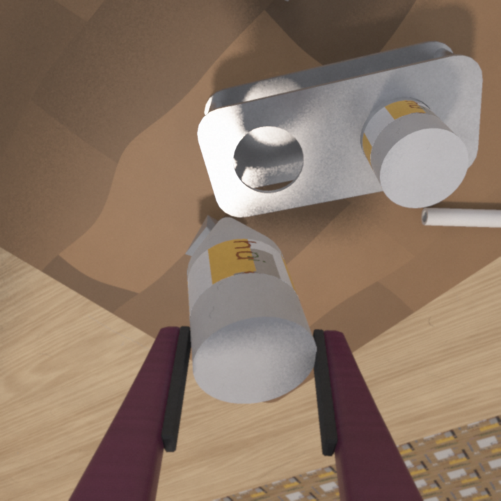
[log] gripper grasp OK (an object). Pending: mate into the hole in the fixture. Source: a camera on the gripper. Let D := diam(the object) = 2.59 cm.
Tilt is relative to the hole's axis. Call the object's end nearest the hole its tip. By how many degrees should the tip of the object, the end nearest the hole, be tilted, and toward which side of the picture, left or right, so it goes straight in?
10° to the right
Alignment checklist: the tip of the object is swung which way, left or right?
left
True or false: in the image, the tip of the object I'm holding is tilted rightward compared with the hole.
False
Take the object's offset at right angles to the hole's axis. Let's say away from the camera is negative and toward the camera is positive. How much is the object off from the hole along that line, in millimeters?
-5.3 mm
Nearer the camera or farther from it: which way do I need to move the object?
Nearer the camera.
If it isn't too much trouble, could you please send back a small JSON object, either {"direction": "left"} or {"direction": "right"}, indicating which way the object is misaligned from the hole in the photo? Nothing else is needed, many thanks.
{"direction": "left"}
